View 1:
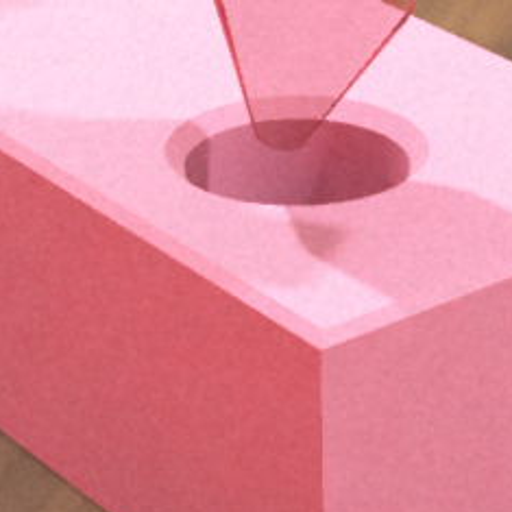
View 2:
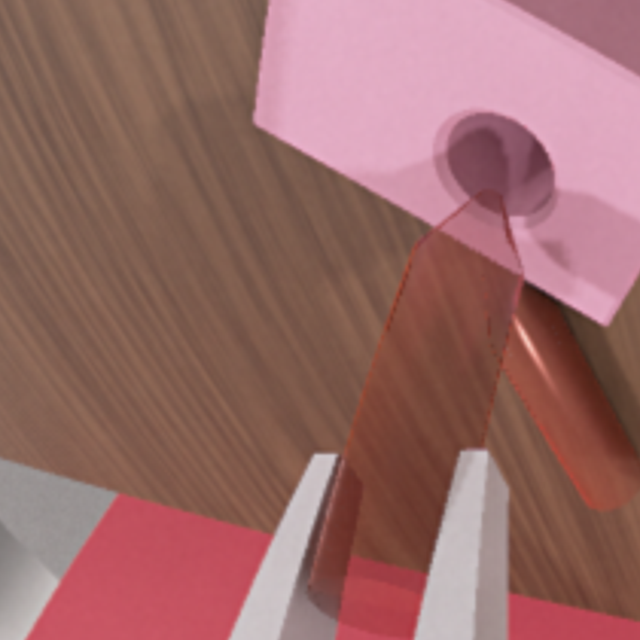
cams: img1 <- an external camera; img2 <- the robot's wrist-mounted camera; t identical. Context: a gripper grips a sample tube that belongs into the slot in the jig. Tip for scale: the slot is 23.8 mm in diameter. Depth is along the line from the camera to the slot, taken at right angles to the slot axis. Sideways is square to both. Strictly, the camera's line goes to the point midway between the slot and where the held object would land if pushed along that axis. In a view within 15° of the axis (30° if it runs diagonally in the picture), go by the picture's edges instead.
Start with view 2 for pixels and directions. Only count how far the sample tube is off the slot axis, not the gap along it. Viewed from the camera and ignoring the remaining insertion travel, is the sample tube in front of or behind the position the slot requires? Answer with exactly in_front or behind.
behind

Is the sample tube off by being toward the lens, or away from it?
Away from the lens, 3.1 mm.

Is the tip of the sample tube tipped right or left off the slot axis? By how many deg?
15 degrees left

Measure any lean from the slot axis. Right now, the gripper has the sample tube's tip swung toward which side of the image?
Left
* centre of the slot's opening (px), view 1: (297, 148)
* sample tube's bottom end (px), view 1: (279, 135)
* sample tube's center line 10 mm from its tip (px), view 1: (295, 54)
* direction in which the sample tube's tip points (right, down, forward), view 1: [-0.21, 0.69, 0.69]
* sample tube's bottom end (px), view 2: (490, 199)
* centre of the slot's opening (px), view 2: (494, 171)
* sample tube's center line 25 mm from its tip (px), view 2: (458, 296)
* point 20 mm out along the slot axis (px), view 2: (440, 233)
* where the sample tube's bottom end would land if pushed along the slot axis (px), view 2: (498, 190)
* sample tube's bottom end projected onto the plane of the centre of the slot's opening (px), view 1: (280, 164)

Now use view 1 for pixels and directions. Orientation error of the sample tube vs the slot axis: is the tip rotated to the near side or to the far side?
far side

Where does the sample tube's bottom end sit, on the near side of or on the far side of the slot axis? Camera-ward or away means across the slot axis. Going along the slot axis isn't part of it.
near side

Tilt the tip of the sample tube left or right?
Right

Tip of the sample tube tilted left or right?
Left
